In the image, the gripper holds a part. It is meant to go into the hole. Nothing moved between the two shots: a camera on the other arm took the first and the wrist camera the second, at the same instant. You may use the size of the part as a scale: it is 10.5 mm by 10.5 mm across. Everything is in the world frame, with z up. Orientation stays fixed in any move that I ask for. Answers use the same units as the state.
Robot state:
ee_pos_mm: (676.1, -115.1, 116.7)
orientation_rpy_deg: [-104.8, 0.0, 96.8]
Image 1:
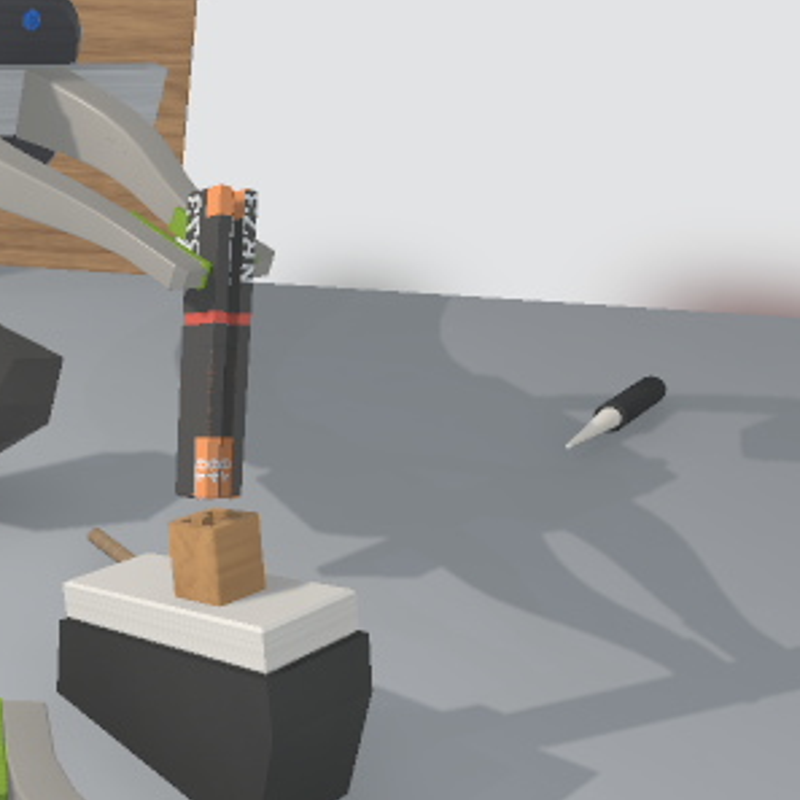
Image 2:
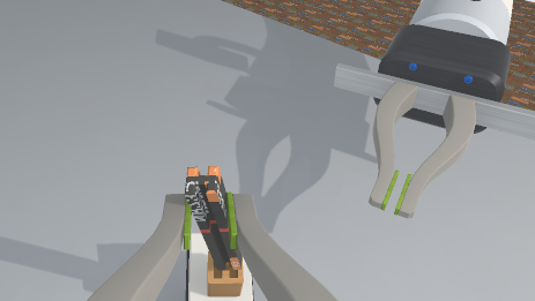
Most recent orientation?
[-104.8, 0.0, 96.8]
